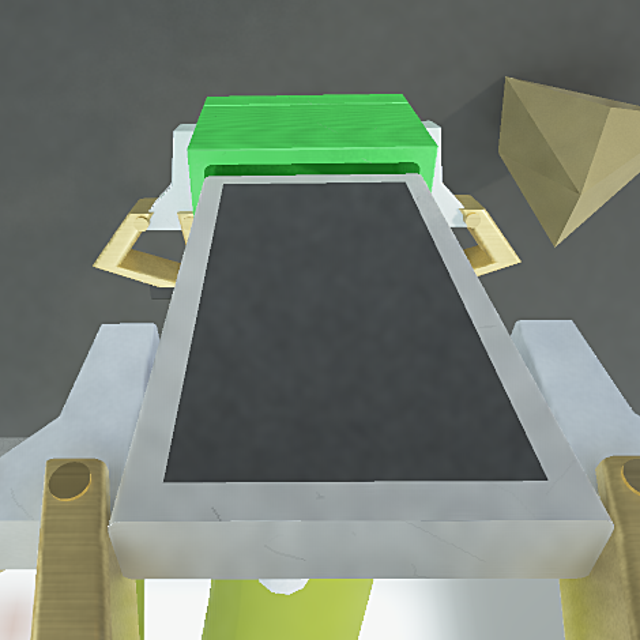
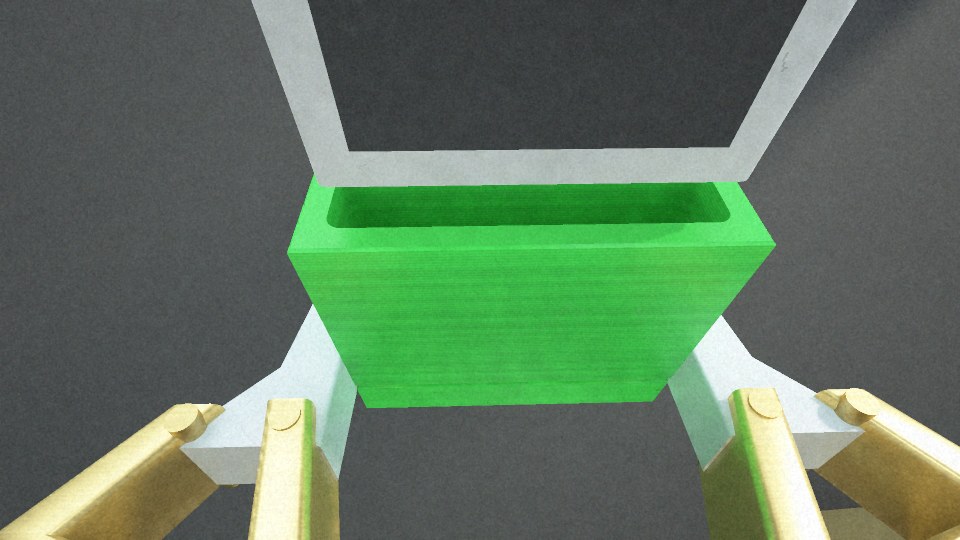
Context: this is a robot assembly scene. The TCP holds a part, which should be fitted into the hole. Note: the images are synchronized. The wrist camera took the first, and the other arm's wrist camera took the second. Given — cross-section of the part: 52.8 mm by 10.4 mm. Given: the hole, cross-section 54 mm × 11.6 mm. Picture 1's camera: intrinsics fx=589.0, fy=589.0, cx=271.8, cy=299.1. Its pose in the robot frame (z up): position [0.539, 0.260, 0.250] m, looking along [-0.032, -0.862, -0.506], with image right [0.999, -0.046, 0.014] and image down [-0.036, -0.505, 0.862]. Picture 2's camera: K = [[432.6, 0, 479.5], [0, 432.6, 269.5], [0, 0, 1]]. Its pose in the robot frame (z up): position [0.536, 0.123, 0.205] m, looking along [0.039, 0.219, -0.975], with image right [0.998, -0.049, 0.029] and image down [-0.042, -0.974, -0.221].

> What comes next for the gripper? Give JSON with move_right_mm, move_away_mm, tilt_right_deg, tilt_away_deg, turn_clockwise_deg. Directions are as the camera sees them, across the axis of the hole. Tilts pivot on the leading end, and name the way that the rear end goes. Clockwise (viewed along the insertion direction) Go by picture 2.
{"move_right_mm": 0.0, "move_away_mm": 0.0, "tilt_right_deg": 0, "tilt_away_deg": 0, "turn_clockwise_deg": 0}
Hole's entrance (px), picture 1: [311, 185]
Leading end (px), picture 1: [312, 195]
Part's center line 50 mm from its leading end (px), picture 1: [326, 310]
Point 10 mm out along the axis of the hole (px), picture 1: [313, 201]
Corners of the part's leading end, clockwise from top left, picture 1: [203, 176], [423, 173], [418, 213], [206, 215]
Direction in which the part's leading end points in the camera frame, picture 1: [0.01, -0.55, 0.84]
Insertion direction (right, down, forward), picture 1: [0.01, -0.55, 0.84]
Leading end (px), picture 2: [531, 158]
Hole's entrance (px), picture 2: [527, 195]
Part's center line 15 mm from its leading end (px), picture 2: [546, 34]
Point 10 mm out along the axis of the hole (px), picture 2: [534, 132]
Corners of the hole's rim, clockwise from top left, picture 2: [339, 171], [704, 167], [735, 222], [323, 228]
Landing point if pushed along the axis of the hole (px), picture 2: [527, 195]
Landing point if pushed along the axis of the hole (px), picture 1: [311, 185]
